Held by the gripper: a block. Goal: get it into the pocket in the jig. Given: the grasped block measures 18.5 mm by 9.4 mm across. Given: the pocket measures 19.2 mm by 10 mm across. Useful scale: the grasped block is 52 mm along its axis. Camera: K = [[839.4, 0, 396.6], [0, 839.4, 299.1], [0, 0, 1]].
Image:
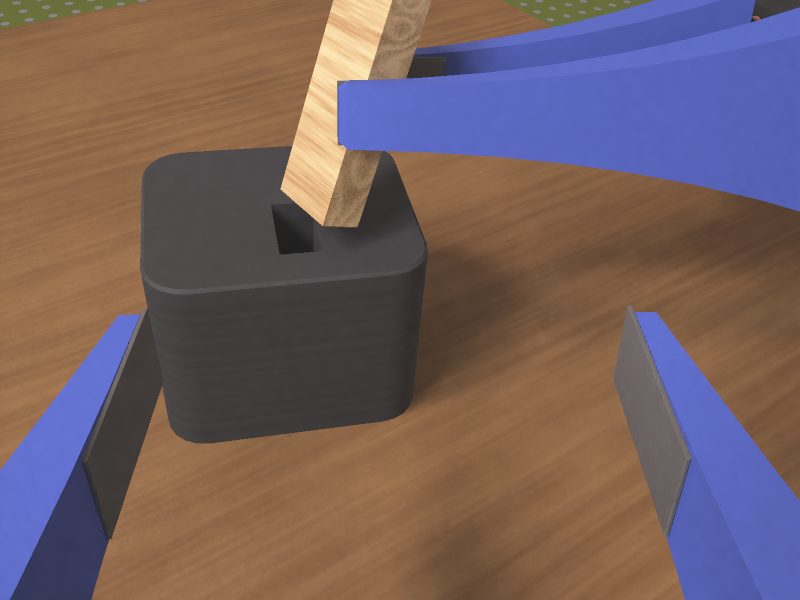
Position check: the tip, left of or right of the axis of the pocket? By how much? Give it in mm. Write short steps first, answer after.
Tip at [318, 209], pocket at [297, 227]
Gap along the axis ≈ 6.5 mm
Pushed straight in, it lands at [318, 232]
Its miss has a component of 21.1 px right
Scale that way ≈ 4.4 px/mm
Offset = 21.1 / 4.4 = 4.8 mm
Answer: 4.8 mm right
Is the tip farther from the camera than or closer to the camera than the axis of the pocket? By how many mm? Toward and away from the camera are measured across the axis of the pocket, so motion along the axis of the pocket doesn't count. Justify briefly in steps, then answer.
Tip at [318, 209], pocket at [297, 227]
Gap along the axis ≈ 6.5 mm
Pushed straight in, it lands at [318, 232]
Its miss has a component of 5.5 px closer to the camera
Scale that way ≈ 2.62 px/mm
Offset = 5.5 / 2.62 = 2.1 mm
Answer: 2.1 mm closer
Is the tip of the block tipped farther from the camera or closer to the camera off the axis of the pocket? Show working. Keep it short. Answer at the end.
If it were straight, the block would be seen about 55° from end-on
It's seen about 71° from end-on
Its top leans 71 - 55 = 16° farther from the camera, so its tip points closer to the camera
Answer: closer
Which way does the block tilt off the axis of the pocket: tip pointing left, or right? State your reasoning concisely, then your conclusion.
Tip at [318, 209]
30 mm back along its center line: [357, 78]
If it were straight, that would be at [317, 85]
The difference has a component of 41.7 px right
At about 4.92 px/mm, that's 41.7 / 4.92 = 8.5 mm
Its top leans asin(8.5 / 30) = 16° that way, so its tip points left
Answer: left
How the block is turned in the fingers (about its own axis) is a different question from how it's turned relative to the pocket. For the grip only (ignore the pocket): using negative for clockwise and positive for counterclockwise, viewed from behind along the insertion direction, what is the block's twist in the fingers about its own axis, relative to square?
24°
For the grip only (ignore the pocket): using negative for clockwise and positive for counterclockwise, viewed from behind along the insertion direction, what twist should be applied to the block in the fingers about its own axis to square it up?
-24°
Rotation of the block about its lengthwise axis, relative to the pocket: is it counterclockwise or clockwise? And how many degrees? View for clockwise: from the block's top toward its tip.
22° counterclockwise
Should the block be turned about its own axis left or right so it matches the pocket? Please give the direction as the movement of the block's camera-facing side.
left
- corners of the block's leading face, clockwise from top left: [280, 190], [314, 192], [357, 228], [322, 227]
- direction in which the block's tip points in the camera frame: [-0.31, 0.86, 0.40]
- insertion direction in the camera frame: [-0.06, 0.75, 0.66]
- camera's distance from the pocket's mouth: 19.4 cm
